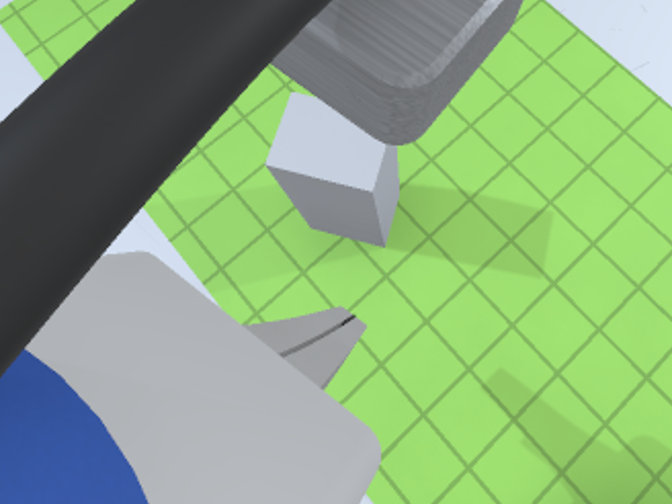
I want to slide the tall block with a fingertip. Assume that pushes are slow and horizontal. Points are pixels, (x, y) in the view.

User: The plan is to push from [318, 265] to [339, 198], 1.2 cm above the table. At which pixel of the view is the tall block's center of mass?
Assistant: [345, 182]

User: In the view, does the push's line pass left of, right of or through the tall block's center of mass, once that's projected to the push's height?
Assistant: Left of it

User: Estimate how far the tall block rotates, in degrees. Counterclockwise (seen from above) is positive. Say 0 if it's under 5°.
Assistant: -38
